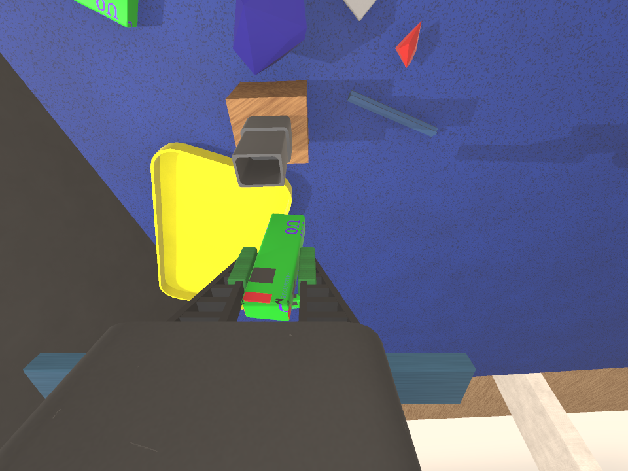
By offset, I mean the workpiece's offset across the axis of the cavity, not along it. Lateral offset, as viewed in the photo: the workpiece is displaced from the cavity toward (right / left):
Right

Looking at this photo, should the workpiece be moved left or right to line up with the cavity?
It should be moved left.

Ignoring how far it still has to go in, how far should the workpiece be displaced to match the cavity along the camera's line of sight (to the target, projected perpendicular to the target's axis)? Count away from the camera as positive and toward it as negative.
-26.4 mm

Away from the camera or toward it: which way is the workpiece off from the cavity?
away

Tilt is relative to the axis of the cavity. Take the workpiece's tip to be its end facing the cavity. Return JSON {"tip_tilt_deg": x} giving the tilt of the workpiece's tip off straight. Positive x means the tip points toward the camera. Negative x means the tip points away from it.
{"tip_tilt_deg": 2}

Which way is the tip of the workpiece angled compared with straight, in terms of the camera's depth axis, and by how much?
Toward the camera, 2°

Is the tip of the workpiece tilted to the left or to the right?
The tip is tilted to the right.
